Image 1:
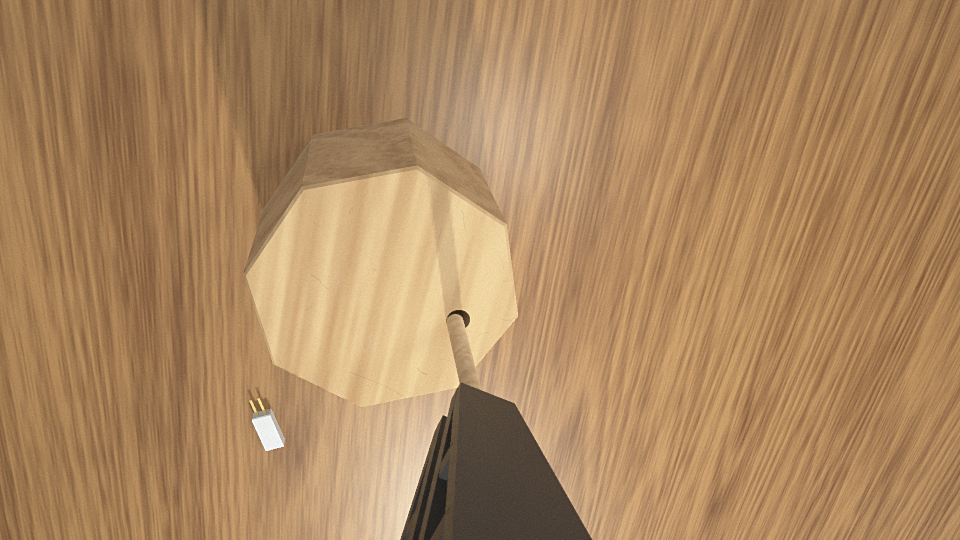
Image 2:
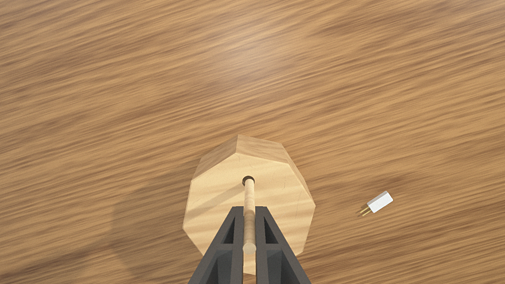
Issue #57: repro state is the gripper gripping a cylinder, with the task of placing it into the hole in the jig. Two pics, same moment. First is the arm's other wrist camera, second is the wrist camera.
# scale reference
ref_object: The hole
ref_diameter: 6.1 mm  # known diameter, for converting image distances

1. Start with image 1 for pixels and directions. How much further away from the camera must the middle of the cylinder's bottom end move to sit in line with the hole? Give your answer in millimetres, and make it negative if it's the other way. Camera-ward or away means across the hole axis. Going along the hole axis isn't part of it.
0
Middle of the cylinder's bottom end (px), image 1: (454, 321)
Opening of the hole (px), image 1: (458, 320)
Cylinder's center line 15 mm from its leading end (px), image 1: (462, 355)
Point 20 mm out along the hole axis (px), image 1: (469, 366)
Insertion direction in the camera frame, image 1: [-0.15, -0.45, 0.88]
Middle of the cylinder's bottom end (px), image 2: (249, 183)
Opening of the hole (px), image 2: (248, 181)
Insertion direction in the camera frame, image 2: [0.00, -0.24, 0.97]
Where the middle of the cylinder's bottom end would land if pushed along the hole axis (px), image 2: (249, 183)
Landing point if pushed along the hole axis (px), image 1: (454, 321)
